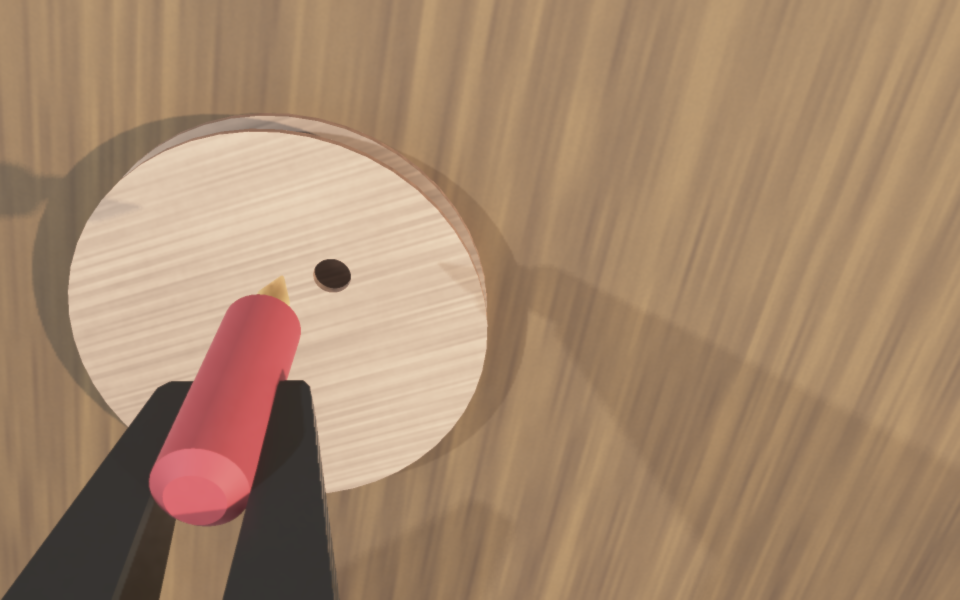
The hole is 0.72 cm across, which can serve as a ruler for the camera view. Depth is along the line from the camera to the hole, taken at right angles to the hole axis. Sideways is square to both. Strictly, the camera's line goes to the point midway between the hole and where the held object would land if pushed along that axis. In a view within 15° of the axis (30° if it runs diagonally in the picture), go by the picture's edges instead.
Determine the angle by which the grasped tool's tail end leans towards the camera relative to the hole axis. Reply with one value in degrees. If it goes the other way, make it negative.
-0.6

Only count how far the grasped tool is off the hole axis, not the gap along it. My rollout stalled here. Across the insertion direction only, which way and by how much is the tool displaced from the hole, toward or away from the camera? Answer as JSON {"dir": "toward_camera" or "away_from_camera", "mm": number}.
{"dir": "toward_camera", "mm": 13.1}

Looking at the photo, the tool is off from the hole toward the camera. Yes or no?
Yes

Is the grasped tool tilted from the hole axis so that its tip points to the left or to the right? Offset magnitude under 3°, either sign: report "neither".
neither
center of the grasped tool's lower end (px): (281,277)
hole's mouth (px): (332,275)
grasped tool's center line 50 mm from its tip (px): (198,490)
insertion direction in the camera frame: [0.00, -0.47, 0.88]
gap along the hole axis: 30.5 mm
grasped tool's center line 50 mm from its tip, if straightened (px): (197,486)
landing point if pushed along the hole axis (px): (312,202)
